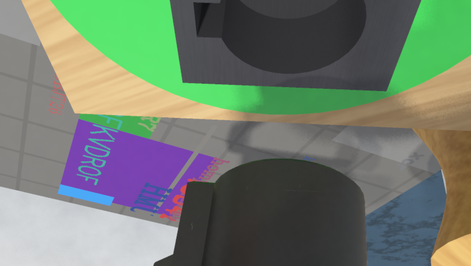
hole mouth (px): (290, 23)
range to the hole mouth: 13.3 cm
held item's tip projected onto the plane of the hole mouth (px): (287, 70)
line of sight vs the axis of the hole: 42°
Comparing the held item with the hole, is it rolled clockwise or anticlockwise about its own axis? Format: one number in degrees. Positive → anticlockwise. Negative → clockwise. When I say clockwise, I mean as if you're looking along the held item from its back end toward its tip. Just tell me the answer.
1
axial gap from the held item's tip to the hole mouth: 43.0 mm
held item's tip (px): (287, 195)
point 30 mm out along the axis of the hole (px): (290, 110)
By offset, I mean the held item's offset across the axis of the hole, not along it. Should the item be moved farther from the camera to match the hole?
No
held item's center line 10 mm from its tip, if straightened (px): (287, 233)
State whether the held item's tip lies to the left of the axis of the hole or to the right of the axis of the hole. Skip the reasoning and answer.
left
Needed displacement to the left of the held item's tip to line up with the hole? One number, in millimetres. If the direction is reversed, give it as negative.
-0.8
